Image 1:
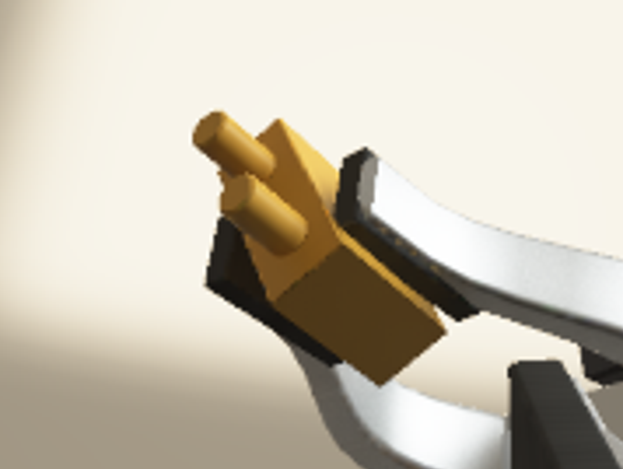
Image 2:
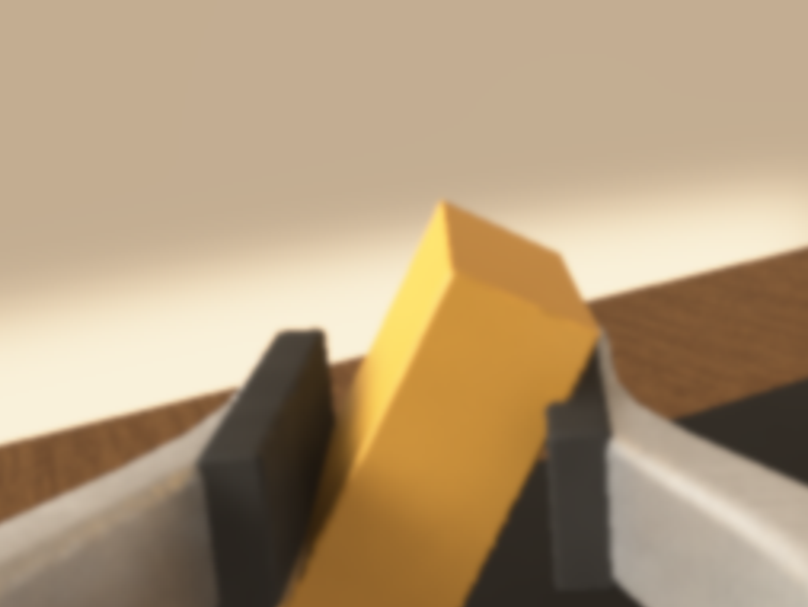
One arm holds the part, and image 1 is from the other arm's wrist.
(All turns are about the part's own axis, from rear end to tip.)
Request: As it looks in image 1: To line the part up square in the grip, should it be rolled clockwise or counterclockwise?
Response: clockwise
